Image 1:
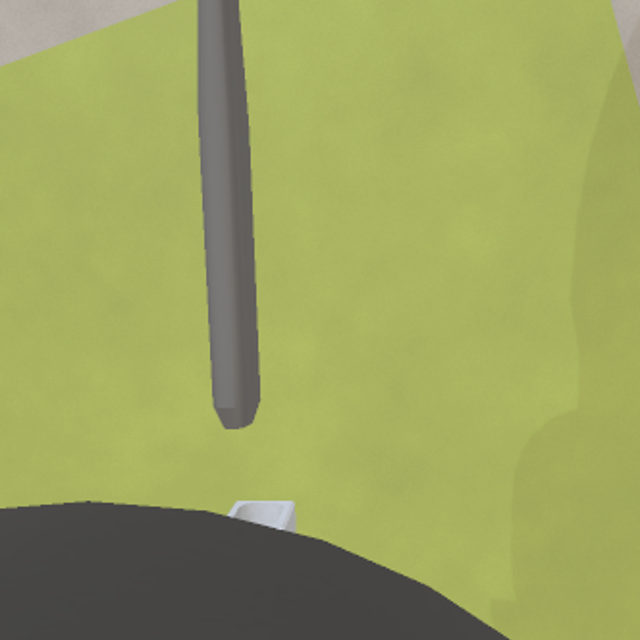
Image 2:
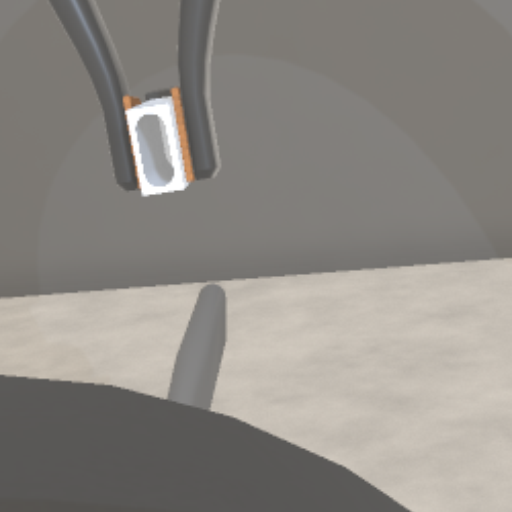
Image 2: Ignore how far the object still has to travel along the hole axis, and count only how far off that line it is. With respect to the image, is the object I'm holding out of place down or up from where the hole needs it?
down
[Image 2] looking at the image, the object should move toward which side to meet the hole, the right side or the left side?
the left side
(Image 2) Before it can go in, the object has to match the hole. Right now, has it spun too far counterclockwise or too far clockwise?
clockwise
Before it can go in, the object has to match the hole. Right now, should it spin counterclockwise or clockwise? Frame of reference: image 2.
counterclockwise
